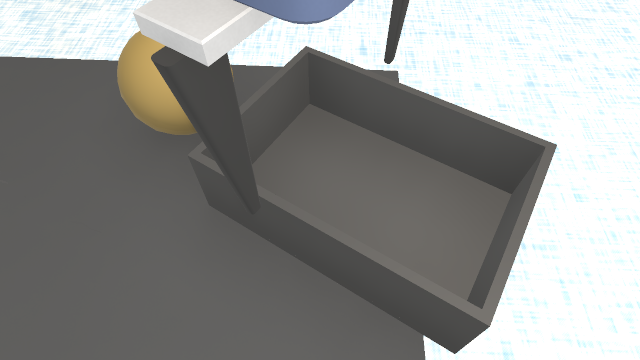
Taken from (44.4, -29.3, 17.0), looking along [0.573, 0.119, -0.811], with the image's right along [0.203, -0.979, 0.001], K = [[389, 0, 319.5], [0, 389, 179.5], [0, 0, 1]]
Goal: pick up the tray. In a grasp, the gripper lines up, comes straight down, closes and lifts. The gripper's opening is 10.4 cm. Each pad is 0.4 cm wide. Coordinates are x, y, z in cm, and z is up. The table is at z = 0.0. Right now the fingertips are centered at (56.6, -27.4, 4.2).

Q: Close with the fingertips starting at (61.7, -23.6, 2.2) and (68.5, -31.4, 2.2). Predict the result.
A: The fingers miss it, and close on air.
